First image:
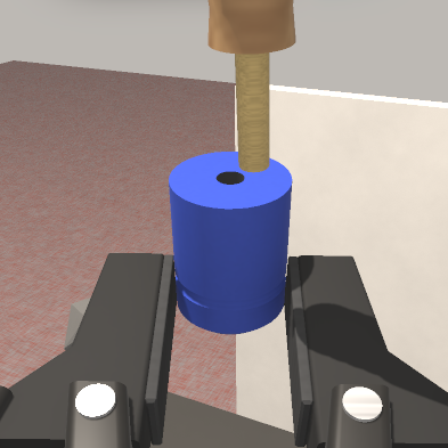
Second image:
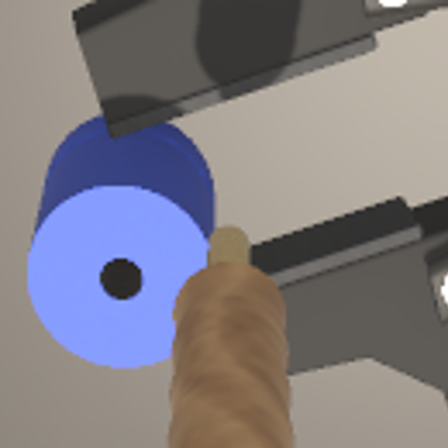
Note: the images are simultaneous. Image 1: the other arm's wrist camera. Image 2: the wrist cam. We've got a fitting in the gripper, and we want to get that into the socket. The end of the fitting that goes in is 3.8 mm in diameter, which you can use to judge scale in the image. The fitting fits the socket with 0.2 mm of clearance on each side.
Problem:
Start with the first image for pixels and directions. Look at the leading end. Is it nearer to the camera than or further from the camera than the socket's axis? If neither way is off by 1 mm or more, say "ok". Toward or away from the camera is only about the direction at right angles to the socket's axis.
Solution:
Nearer
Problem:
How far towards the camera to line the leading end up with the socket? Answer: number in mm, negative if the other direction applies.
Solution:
-11
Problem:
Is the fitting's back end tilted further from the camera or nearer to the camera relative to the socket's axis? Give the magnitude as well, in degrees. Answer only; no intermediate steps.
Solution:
Further, 1°
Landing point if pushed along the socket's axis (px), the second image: [228, 215]
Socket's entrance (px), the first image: [230, 177]
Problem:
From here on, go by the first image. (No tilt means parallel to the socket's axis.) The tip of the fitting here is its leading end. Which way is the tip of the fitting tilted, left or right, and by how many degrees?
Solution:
Right, 2 degrees
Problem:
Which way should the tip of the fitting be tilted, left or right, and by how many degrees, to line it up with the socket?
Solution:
Left, 2 degrees
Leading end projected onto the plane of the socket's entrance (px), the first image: [252, 219]
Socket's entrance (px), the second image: [121, 279]
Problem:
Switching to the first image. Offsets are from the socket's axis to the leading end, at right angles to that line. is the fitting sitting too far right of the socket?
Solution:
yes
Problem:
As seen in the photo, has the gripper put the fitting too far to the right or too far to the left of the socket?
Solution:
It has put it too far to the right.
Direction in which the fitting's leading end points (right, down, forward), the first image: [0.04, 0.81, 0.58]
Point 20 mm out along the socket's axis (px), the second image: [112, 368]
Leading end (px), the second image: [228, 245]
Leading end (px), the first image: [254, 165]
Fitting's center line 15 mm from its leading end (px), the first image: [251, 37]
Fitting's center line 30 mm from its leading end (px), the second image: [230, 403]
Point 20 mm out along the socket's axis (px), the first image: [230, 33]
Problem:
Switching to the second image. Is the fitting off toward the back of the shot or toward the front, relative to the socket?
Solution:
Toward the front
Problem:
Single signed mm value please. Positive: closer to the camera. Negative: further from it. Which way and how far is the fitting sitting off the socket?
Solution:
7
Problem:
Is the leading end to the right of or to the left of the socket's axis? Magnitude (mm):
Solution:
Right, 10 mm
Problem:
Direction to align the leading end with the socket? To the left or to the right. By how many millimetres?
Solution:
Left, 10 mm
